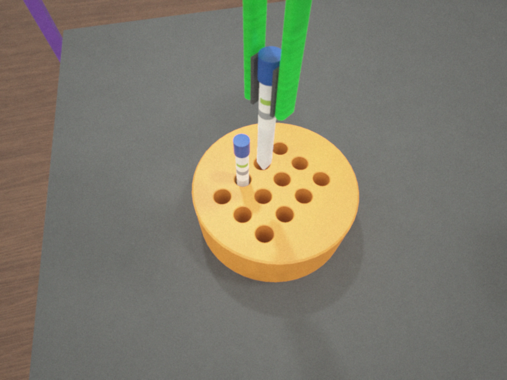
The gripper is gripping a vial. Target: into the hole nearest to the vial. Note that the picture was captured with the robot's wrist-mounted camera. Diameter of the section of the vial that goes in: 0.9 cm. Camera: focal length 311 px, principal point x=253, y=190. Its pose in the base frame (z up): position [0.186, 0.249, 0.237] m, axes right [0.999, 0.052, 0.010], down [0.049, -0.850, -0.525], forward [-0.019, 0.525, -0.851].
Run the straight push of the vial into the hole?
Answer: Yes. It's lined up and straight, so push it straight in.
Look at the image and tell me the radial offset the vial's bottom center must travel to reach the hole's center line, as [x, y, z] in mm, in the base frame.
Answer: [0.8, 0.9, 0.0]
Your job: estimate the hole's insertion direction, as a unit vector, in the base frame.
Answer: [0.00, 0.00, -1.00]
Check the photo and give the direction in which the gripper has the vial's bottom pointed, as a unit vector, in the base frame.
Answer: [0.00, 0.00, -1.00]
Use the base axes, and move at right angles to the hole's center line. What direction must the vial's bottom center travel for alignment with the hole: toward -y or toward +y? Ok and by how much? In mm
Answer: +y, 1 mm
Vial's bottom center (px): x=263, y=168
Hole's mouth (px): x=263, y=195
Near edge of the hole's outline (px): x=262, y=203
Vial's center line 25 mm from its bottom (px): x=265, y=141
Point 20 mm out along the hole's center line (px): x=264, y=180
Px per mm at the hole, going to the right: 1.4
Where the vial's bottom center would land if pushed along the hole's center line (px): x=261, y=196
